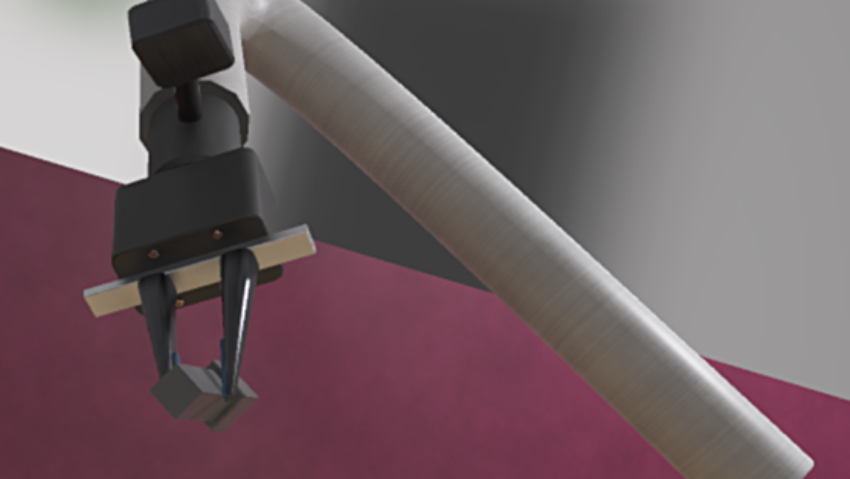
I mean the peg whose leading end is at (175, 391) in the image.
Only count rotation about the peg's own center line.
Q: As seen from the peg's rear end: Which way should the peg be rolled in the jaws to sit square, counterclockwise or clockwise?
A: Counterclockwise
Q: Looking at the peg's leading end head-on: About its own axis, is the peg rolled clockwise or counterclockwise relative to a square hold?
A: Counterclockwise
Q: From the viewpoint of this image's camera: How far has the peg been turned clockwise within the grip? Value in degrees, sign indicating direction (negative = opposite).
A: -29
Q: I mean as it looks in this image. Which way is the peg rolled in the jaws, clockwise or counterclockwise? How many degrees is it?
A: Counterclockwise, 29°
